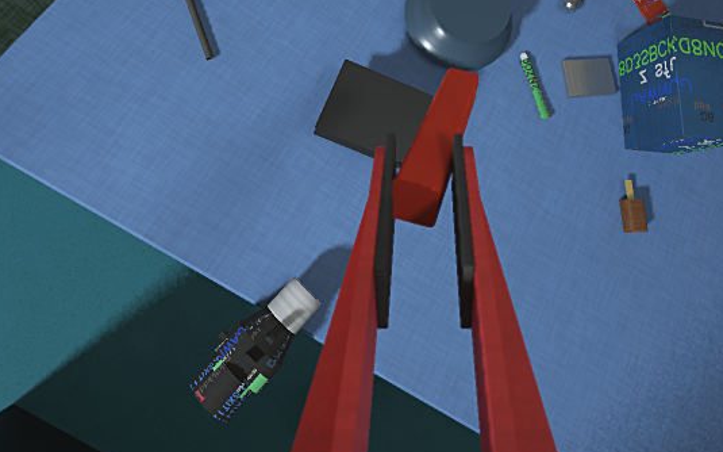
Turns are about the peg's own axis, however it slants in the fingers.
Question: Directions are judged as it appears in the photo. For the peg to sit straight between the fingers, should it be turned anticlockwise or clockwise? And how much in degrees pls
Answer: 8° anticlockwise
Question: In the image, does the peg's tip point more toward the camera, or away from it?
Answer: Away
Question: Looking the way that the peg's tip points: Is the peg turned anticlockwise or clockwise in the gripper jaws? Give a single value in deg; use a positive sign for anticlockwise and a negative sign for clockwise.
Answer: -8
